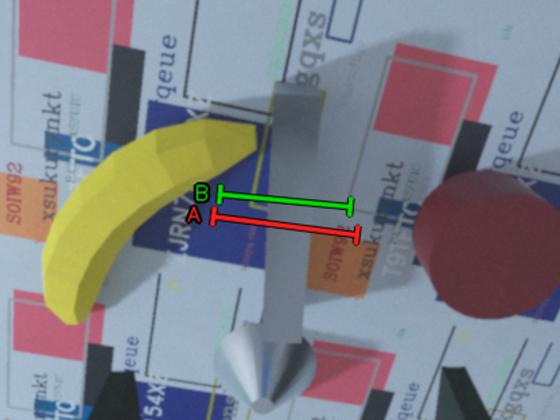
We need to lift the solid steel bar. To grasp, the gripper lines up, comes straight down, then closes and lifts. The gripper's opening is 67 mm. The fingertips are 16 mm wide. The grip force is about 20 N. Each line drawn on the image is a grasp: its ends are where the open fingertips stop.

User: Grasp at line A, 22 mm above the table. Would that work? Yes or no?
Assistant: Yes
